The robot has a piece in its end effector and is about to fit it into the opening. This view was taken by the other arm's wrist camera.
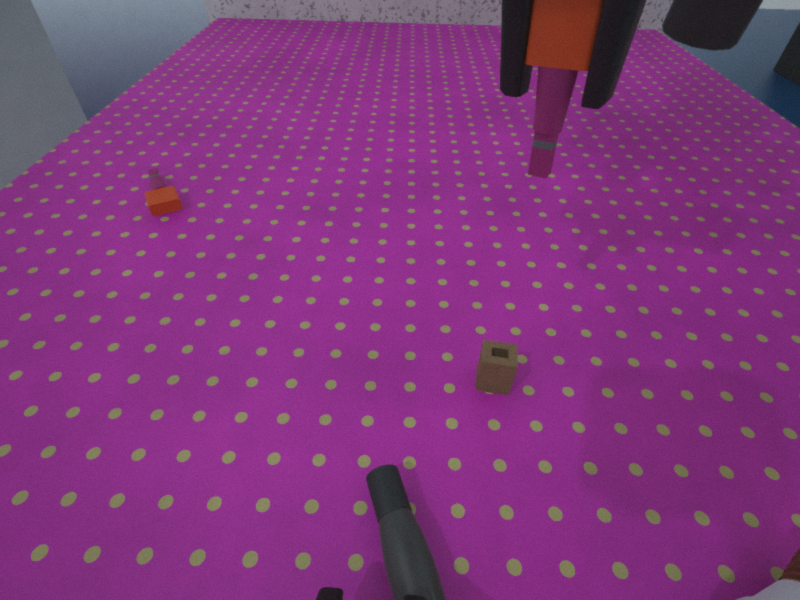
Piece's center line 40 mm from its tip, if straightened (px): [579, 17]
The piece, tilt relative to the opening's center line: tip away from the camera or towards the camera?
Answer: Towards
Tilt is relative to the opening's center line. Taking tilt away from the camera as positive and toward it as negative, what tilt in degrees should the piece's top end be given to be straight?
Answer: -3°
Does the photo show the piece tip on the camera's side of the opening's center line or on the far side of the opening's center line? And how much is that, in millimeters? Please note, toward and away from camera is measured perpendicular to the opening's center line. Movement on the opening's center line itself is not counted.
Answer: Far side, 19.0 mm
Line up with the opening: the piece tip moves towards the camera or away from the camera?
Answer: Towards
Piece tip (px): [539, 174]
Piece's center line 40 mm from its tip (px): [568, 14]
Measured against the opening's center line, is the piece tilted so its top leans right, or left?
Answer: Left
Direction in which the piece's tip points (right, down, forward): [0.03, 0.77, 0.64]
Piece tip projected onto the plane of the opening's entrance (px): [502, 314]
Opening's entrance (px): [500, 352]
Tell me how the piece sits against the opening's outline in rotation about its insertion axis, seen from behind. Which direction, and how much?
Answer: Clockwise, 23 degrees
